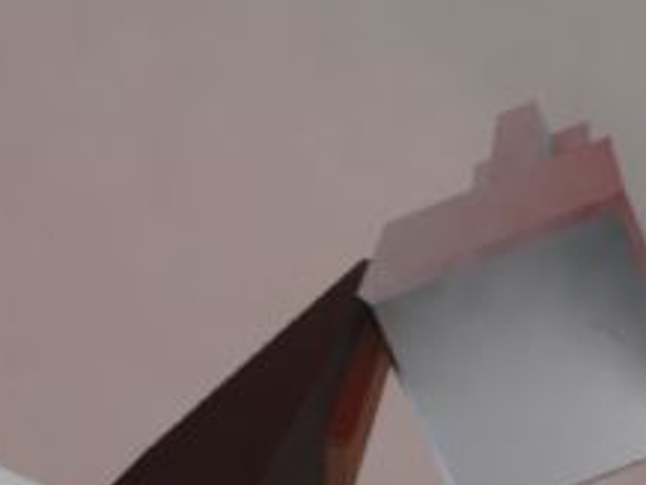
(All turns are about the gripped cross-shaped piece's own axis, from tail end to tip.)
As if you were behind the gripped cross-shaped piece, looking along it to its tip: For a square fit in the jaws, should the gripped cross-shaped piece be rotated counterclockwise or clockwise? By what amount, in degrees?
clockwise, 23 degrees

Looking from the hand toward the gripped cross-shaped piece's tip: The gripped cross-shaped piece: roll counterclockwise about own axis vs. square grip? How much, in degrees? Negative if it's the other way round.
23
